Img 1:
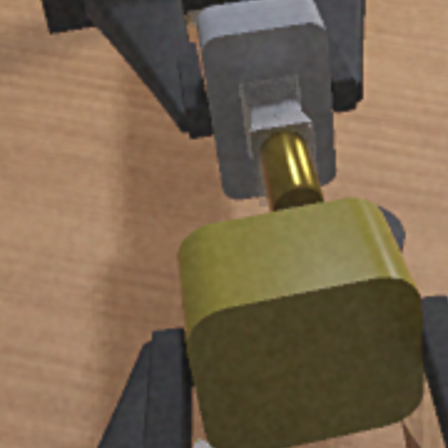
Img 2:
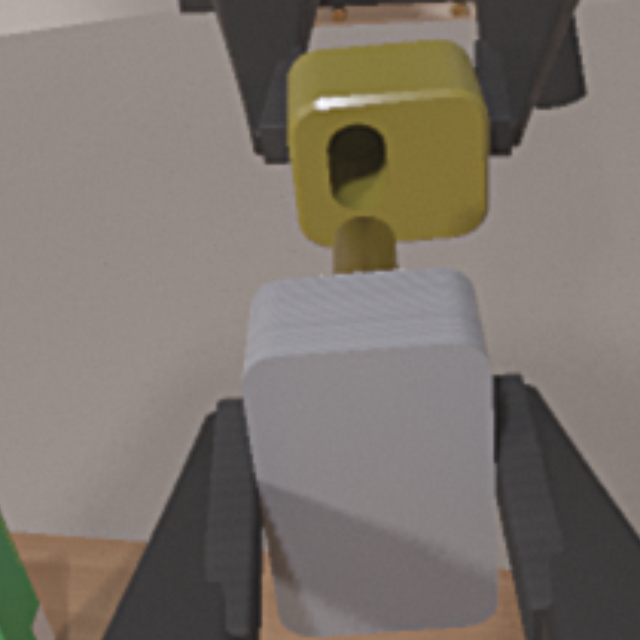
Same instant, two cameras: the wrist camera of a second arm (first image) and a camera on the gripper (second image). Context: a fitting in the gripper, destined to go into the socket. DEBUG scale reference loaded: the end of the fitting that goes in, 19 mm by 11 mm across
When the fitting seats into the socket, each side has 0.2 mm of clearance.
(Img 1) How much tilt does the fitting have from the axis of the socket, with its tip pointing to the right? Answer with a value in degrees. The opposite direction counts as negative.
-2
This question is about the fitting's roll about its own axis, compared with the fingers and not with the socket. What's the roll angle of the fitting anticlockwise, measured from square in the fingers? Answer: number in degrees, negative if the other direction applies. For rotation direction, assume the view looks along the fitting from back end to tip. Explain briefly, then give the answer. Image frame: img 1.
Across its tip, its midline runs from (275, 226) to (325, 217)
Square in the fingers, that would run from (275, 226) to (325, 217)
So it's rolled about 0°
=> 0
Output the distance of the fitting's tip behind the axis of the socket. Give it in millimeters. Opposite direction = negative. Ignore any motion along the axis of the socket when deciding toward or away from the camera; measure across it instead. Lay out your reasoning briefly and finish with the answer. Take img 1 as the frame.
Img 1: tip at (300, 221), socket at (318, 264)
Img 2: tip at (365, 260), socket at (358, 168)
Let g be the gap along the axis, d the offset away from img 1's camera, and s the offset to the right in img 1
s ≈ -0.7 mm
In img 1 it looks 9.4 mm out along the axis: 0.66 g - 0.75 d = 9.4
In img 2 it looks 16.1 mm out along the axis: 0.53 g + 0.83 d - 0.15 s = 16.1
Solving: g = 20.9 mm, d = 5.9 mm
=> 5.9
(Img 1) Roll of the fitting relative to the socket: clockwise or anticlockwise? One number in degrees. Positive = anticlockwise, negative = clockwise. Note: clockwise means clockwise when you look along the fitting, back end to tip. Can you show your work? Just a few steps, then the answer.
Across its tip, its midline runs from (275, 226) to (325, 217)
Matched to the socket, that would run from (275, 226) to (325, 217)
So it's rolled about 0°
=> 0
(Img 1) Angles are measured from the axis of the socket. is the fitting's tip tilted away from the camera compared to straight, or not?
yes
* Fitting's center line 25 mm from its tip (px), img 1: (282, 151)
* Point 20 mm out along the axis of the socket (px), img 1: (297, 201)
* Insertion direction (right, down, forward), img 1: [0.17, 0.47, -0.86]
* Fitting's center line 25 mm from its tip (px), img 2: (370, 350)
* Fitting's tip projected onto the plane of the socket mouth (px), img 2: (359, 194)
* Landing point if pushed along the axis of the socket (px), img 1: (322, 288)
